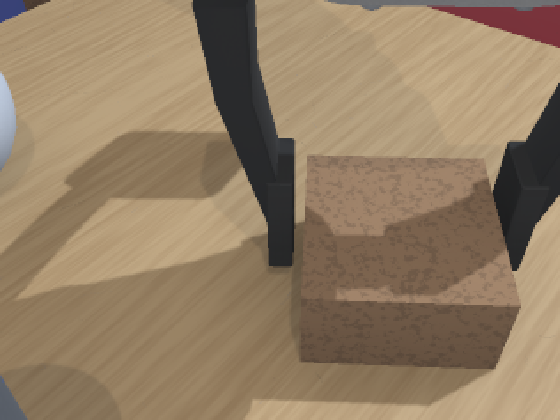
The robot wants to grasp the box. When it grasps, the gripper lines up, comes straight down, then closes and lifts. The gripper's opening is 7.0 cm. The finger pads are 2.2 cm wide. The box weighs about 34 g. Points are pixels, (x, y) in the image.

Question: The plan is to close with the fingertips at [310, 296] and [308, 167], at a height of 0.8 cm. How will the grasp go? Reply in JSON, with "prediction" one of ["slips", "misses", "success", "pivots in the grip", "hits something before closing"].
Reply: {"prediction": "hits something before closing"}
